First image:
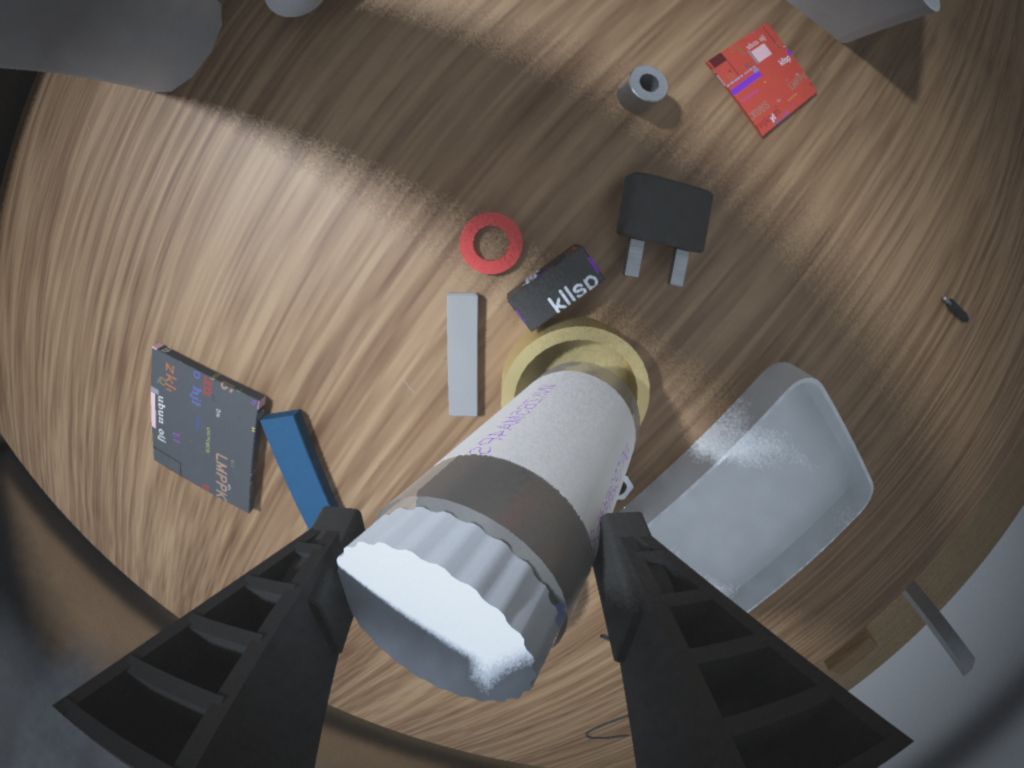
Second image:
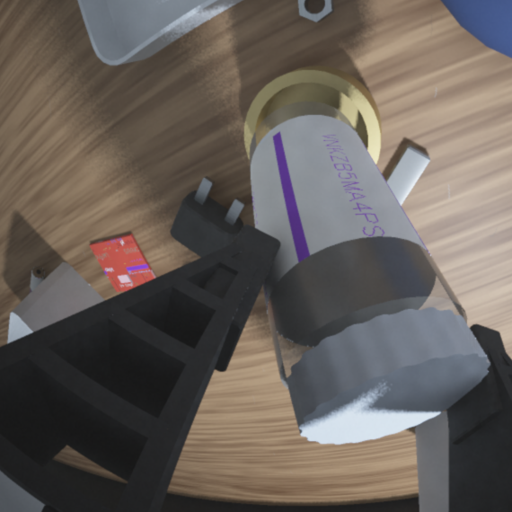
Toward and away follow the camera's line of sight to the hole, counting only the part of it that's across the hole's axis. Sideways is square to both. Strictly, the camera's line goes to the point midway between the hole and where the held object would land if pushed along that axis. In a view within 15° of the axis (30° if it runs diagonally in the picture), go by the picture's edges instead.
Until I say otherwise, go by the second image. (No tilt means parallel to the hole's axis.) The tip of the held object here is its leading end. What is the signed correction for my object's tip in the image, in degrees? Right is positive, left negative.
20°
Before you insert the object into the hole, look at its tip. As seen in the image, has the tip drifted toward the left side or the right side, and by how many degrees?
The left side, 20 degrees
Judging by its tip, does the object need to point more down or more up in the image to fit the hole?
down
